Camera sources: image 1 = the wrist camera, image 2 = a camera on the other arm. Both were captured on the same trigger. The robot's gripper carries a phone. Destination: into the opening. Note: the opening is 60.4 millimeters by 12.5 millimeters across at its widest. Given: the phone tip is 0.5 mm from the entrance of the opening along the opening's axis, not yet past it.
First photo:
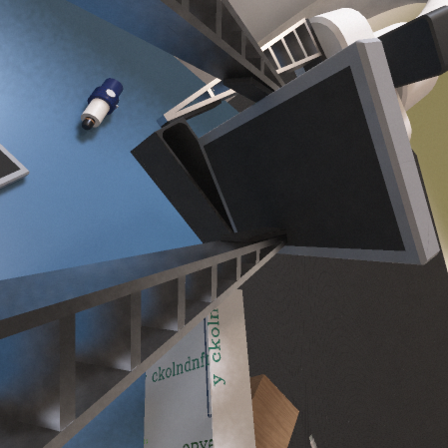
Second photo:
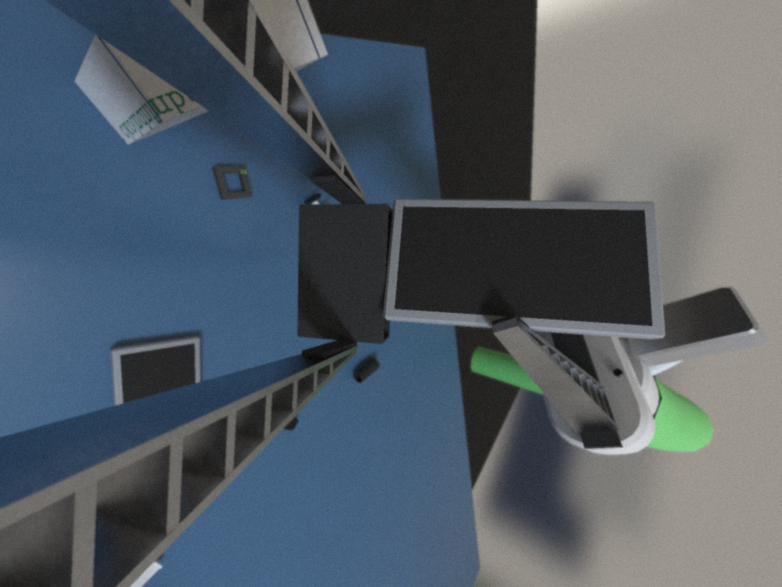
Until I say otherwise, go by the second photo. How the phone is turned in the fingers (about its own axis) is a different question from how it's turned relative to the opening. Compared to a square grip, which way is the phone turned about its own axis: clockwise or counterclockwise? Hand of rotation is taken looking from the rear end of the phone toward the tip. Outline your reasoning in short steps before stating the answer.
Across its tip, its midline runs from [384, 316] to [394, 204]
Square in the fingers, that would run from [380, 309] to [396, 217]
So it's rolled about 21° counterclockwise
Final answer: Counterclockwise
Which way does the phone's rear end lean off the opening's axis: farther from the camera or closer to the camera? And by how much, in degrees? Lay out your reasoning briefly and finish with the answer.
If it were straight, the phone would be seen about 78° from end-on
It's seen about 81° from end-on
Its rear end leans 81 - 78 = 3° farther from the camera, so its tip points closer to the camera
Final answer: Farther, 3°
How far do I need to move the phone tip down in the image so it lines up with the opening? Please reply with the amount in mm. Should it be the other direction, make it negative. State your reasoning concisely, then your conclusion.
Tip at [389, 258], opening at [388, 275]
Gap along the axis ≈ 0.5 mm
Pushed straight in, it lands at [388, 258]
Its miss has a component of 16.7 px up in the image
Scale that way ≈ 2.15 px/mm
Offset = 16.7 / 2.15 = 7.8 mm
Final answer: +7.8
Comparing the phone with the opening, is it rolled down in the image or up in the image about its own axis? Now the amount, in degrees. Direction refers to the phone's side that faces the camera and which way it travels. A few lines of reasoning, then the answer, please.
Across its tip, its midline runs from [384, 316] to [394, 204]
Matched to the opening, that would run from [386, 316] to [392, 199]
So it's rolled about 15° up in the image
Final answer: Up, 15°
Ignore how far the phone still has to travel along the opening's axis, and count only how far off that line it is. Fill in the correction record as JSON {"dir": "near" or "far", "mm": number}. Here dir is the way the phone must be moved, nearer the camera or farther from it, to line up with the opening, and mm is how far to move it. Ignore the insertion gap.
{"dir": "far", "mm": 2.4}
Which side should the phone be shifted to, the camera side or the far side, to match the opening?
The far side, 2.4 mm.
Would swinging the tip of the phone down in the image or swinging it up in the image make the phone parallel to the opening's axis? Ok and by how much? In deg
Down, 1°
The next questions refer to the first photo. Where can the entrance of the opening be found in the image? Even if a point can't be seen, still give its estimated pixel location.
[213, 183]
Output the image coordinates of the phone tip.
[227, 194]
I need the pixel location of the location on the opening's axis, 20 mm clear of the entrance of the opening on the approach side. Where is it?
[232, 177]
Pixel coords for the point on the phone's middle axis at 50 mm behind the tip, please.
[280, 182]
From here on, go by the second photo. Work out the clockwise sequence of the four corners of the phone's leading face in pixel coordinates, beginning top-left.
[393, 201], [394, 207], [385, 317], [382, 315]
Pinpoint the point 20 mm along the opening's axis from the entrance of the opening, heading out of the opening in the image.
[431, 277]
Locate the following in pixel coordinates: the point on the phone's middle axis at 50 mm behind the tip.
[501, 263]
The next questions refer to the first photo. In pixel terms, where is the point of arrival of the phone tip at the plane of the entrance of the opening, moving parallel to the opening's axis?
[226, 194]
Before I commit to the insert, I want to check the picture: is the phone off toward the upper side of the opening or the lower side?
It's off toward the lower side in the picture.
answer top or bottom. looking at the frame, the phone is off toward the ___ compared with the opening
bottom
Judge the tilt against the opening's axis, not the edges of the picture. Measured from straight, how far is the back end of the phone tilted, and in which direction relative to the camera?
3°, toward the camera
